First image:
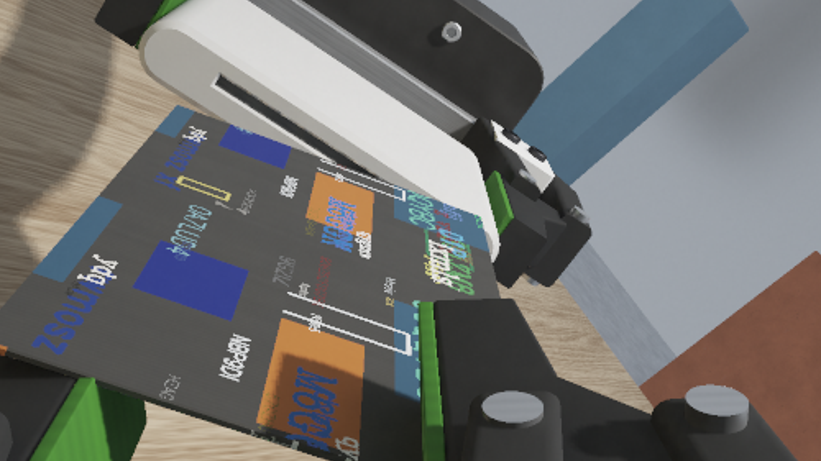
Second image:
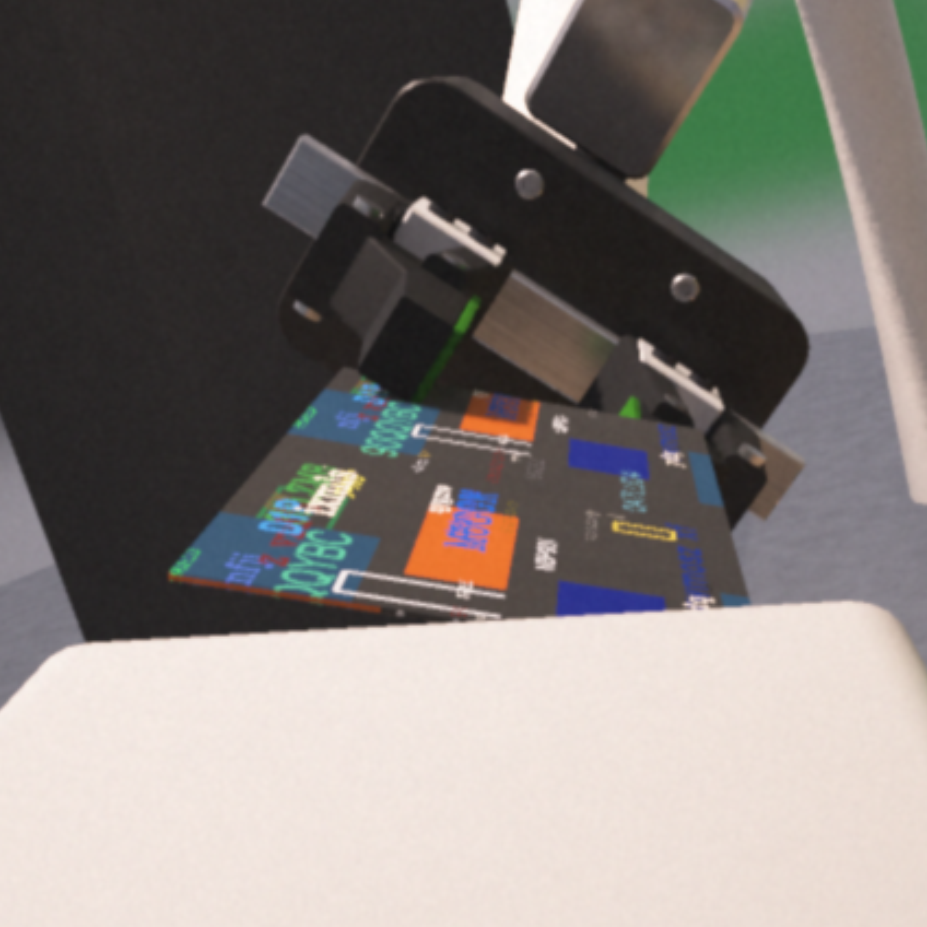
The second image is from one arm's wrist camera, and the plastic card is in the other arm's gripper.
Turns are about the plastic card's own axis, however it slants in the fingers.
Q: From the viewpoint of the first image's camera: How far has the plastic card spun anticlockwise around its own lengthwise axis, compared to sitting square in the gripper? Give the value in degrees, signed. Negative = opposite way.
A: -23
